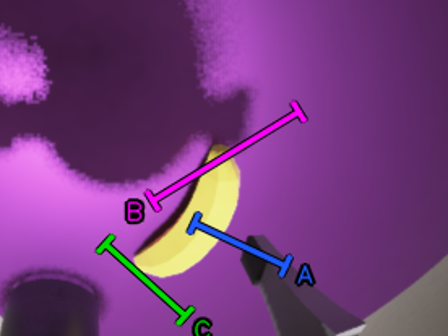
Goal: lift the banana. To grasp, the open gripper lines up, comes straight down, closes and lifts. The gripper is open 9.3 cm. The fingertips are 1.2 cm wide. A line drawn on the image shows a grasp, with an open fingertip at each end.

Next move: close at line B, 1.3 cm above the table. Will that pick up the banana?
No
